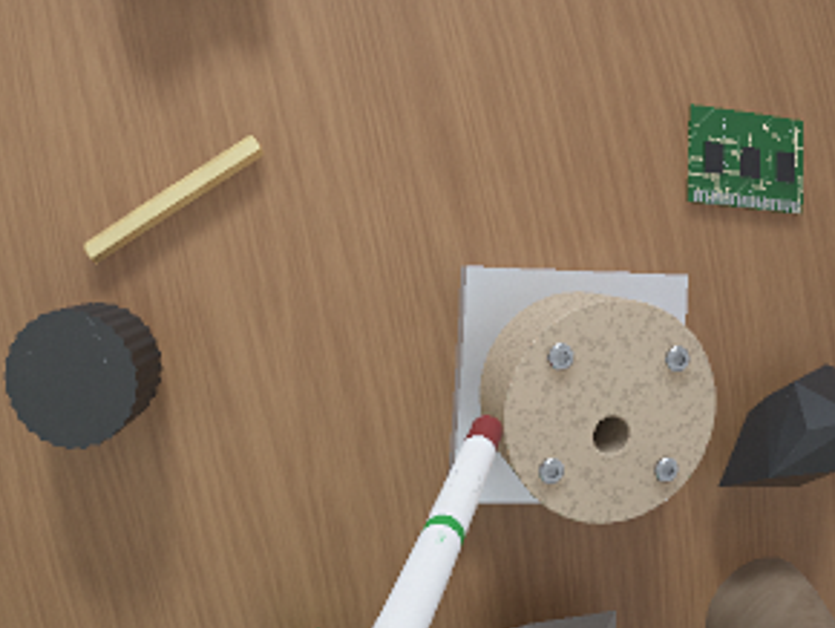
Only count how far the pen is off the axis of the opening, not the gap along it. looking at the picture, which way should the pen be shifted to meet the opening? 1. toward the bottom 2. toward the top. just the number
1
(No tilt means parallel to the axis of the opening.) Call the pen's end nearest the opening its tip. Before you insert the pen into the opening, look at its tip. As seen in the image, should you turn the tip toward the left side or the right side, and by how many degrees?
The left side, 18.1 degrees
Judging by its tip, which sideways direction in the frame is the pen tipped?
Right
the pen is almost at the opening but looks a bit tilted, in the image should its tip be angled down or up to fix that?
its tip should be angled down.
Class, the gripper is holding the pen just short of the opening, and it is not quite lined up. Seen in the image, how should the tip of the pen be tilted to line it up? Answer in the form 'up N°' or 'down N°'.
down 10.1°
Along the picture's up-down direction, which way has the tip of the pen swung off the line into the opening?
Upward
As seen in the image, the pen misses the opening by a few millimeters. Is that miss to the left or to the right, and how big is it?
To the left, 33.7 mm
